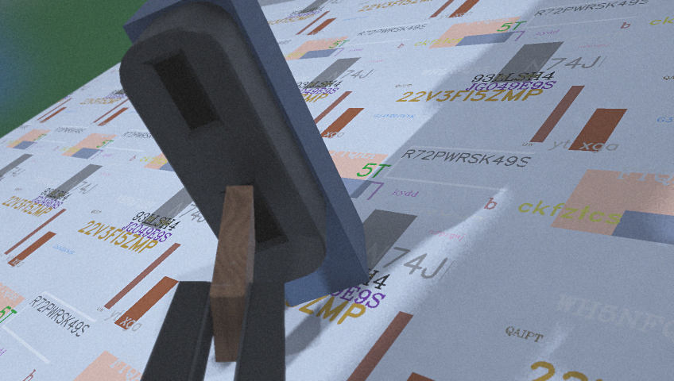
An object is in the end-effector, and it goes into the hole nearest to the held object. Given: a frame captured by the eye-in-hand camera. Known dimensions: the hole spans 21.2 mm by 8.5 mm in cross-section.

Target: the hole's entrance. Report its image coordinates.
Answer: (255, 217)

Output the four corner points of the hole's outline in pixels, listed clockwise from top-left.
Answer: (227, 195), (252, 186), (281, 238), (257, 247)

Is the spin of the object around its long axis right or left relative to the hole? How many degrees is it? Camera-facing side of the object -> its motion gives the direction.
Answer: right, 24°

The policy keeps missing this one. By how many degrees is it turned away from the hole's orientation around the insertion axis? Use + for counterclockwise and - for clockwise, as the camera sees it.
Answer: -24°

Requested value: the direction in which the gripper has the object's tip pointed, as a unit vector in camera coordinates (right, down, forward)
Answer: [-0.08, -0.50, 0.86]

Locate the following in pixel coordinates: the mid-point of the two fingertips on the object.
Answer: (232, 298)

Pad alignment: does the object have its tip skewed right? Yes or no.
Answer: no

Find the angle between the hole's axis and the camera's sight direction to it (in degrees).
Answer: 34°

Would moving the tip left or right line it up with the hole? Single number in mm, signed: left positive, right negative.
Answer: -4.2

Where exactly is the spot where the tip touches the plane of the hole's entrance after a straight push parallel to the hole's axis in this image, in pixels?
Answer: (244, 198)

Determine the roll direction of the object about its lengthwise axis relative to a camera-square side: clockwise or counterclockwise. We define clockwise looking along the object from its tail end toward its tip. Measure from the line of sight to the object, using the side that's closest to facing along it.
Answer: counterclockwise

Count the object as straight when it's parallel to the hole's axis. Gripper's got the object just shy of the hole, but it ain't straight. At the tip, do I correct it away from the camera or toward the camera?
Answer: Toward

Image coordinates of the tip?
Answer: (241, 215)

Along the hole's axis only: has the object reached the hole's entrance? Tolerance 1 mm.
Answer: no

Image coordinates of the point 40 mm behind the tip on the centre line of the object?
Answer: (231, 305)

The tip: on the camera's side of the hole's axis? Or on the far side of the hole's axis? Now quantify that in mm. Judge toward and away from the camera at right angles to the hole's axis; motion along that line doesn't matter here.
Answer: camera's side, 6.6 mm

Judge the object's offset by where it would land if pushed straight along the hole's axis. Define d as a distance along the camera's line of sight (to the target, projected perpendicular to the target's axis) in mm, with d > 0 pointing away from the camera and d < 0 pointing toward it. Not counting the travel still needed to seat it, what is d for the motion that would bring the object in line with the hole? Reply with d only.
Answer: 6.6

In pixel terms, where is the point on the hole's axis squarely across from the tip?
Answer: (252, 235)
